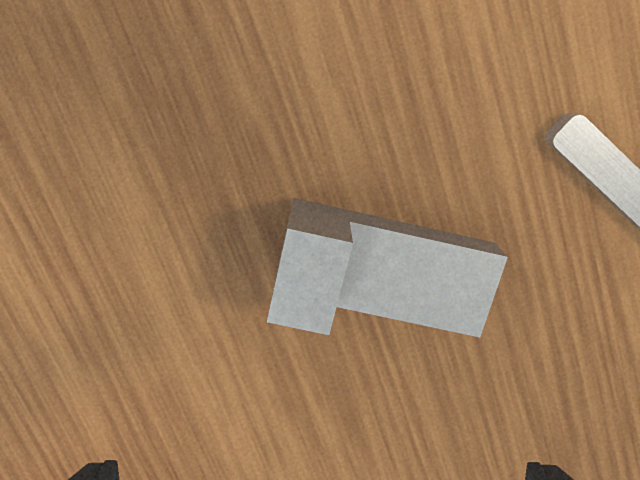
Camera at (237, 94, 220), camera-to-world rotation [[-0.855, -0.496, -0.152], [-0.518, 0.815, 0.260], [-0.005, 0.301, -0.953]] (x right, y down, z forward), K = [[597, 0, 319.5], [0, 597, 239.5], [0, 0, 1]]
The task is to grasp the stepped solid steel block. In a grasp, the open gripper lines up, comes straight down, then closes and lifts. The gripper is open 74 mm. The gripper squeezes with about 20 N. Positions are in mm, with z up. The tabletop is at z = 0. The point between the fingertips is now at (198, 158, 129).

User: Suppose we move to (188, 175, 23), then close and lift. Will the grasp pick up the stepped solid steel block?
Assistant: No.

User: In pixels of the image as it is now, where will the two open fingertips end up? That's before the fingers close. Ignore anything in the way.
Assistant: (221, 323) and (424, 324)

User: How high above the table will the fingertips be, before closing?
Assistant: 23 mm
